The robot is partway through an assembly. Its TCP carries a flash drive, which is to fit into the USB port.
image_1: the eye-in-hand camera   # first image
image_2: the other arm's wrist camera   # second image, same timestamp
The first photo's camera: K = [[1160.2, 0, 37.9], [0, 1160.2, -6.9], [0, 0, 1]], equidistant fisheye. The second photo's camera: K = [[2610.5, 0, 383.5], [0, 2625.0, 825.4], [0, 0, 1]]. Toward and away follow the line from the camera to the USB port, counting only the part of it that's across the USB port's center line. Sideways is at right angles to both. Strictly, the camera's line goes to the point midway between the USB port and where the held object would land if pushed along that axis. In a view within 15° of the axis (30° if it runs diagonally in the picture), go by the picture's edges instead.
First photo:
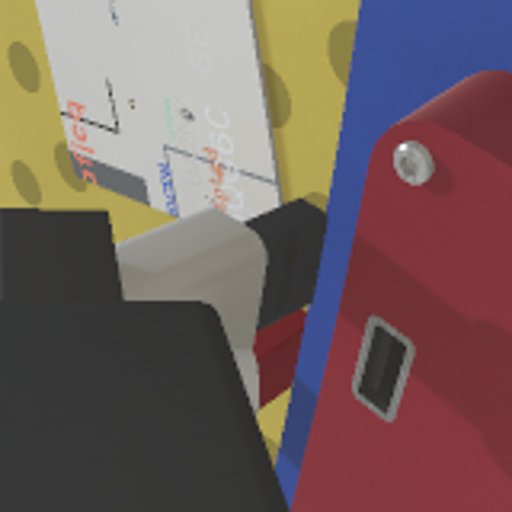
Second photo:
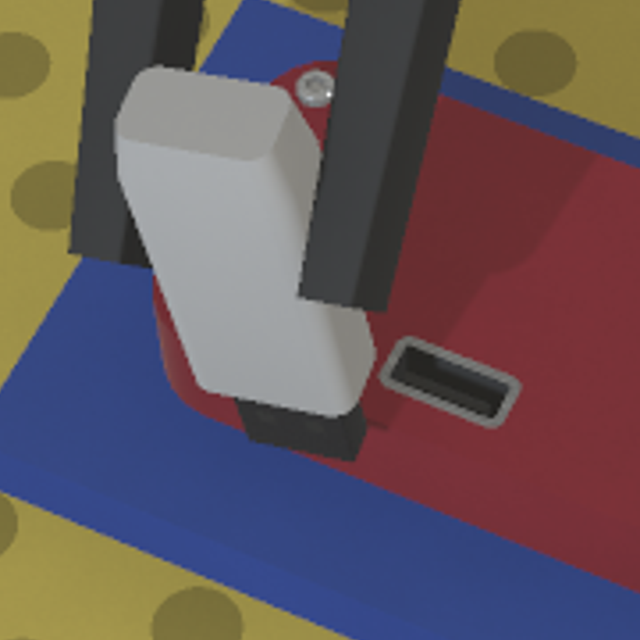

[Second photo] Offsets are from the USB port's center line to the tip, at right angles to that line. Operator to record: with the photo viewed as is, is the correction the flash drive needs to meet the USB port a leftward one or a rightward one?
Rightward
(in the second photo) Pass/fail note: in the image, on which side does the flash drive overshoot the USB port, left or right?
Left
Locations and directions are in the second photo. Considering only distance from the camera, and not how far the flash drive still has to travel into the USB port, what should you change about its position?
Move it farther from the camera
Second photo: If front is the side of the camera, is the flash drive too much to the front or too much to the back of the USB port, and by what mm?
Too much to the front, 6.6 mm.
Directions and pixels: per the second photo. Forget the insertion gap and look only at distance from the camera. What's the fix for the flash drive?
Move it away from the camera.
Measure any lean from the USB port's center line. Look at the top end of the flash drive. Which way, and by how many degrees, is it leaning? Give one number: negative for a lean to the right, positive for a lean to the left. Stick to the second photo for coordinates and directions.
+8°
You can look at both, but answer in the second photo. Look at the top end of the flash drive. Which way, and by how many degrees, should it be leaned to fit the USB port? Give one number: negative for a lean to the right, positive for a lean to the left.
-8°
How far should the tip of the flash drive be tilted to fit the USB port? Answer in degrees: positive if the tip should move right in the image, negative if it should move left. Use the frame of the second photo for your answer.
-8°
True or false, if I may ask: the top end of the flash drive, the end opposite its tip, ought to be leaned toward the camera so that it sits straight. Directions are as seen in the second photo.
True
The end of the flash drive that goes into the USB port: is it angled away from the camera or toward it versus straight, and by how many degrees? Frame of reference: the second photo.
Toward the camera, 2°
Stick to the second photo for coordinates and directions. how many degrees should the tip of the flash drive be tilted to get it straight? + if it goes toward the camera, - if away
-2°
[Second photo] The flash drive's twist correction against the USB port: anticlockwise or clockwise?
The twist correction is clockwise.
